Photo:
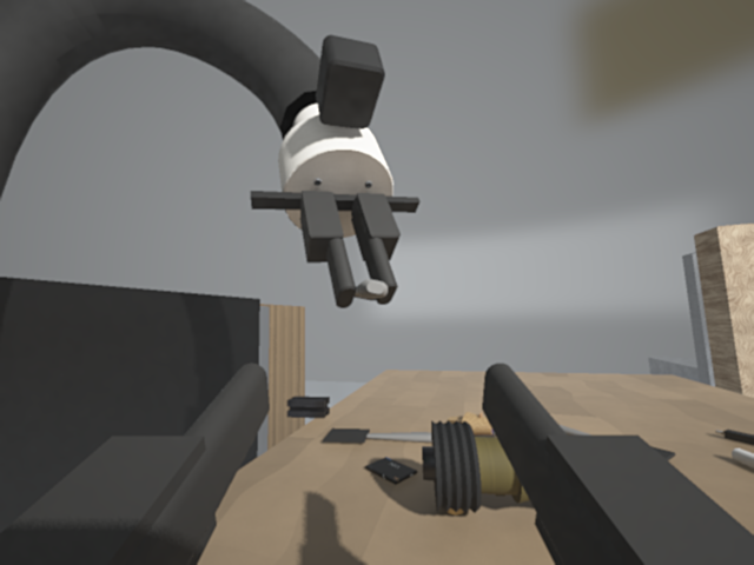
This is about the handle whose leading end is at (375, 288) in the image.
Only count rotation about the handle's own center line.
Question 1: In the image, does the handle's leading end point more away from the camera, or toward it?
Toward
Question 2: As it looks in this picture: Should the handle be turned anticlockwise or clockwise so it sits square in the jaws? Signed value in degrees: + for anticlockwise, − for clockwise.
15.9
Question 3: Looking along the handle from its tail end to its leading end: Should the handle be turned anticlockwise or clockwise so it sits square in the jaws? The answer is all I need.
Clockwise
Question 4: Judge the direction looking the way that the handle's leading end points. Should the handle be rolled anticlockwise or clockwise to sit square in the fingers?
Clockwise
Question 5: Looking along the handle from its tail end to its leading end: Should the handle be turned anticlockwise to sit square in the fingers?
No
